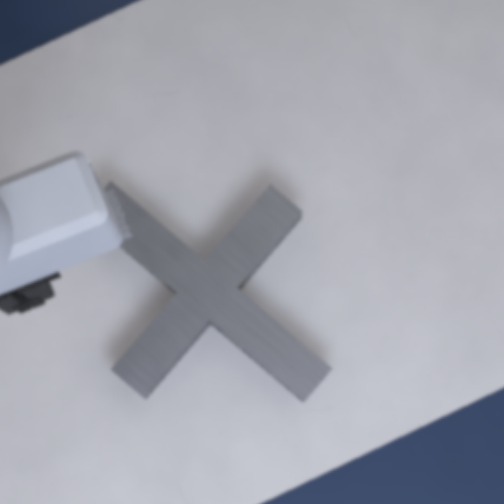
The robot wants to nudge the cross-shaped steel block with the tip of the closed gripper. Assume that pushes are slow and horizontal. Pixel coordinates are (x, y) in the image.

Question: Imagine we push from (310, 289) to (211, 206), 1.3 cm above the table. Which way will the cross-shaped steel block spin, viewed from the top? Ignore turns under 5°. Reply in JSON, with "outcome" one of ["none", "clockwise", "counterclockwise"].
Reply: {"outcome": "counterclockwise"}
